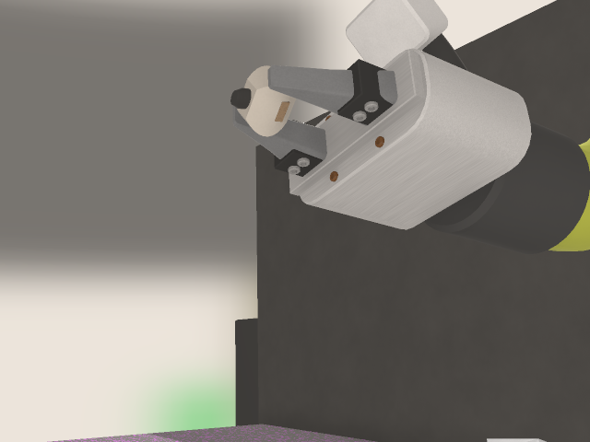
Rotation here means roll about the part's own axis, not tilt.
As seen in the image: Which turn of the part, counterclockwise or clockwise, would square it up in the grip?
clockwise
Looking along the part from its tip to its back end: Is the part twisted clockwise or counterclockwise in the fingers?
counterclockwise
